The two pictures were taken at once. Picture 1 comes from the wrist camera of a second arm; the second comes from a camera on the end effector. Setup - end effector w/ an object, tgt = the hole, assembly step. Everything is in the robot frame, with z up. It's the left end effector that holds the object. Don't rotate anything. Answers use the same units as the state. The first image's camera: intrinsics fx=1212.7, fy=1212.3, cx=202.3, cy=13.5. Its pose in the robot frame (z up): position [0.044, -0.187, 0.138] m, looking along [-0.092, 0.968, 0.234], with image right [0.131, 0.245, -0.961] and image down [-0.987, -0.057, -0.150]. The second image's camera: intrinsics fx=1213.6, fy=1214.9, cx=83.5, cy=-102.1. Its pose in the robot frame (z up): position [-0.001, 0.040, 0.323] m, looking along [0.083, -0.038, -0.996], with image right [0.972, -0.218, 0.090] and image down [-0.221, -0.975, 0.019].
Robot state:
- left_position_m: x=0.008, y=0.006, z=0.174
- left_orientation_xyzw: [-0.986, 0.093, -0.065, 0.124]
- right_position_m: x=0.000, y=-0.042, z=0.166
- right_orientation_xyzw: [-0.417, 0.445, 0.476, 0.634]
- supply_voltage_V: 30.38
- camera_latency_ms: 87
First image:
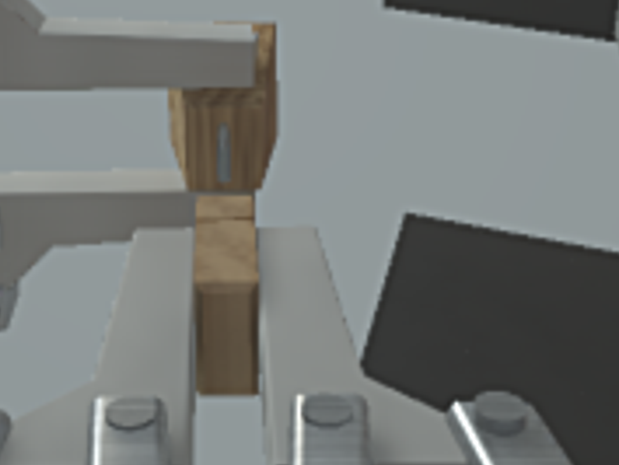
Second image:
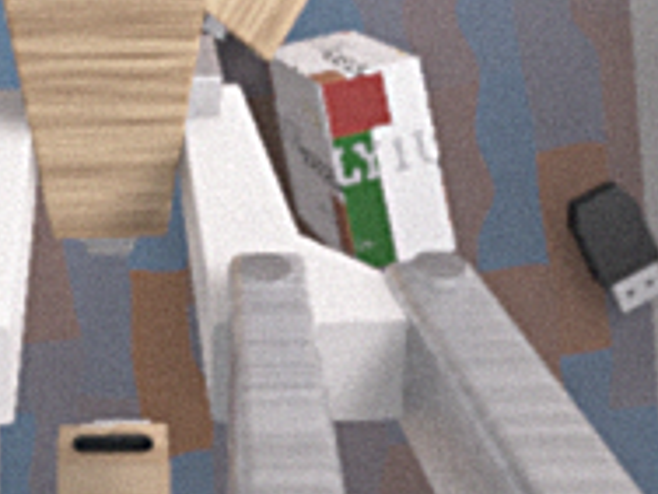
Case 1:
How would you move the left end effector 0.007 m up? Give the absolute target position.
x=0.008, y=0.006, z=0.181

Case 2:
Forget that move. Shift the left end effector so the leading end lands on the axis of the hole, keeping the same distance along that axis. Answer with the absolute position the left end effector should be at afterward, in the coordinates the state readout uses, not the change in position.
x=0.008, y=0.006, z=0.174
